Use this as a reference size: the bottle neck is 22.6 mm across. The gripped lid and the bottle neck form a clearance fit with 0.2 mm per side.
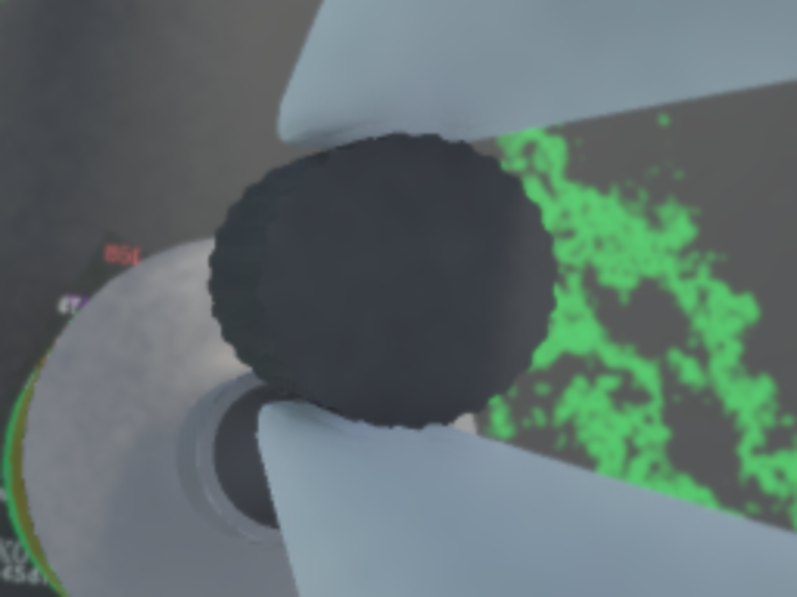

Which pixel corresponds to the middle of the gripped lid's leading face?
(330, 277)
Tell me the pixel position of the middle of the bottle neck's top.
(288, 455)
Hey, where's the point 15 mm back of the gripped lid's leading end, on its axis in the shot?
(366, 279)
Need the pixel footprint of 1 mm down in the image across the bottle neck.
8.1
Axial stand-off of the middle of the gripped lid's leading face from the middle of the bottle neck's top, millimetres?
Hard to tell from nearly end-on: roughly 7 to 26 mm. A side view would settle it.
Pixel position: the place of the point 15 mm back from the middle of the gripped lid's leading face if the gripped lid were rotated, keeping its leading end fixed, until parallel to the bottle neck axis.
(368, 255)
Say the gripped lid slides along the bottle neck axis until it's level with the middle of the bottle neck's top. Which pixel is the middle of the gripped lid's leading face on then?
(299, 295)
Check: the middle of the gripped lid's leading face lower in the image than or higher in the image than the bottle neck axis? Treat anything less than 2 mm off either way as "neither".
higher
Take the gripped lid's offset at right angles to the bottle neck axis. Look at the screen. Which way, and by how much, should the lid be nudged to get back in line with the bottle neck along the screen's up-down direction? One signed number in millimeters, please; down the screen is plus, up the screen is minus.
+19.9 mm
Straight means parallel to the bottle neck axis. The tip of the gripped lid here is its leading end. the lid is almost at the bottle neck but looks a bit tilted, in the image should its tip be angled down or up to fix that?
its tip should be angled down.
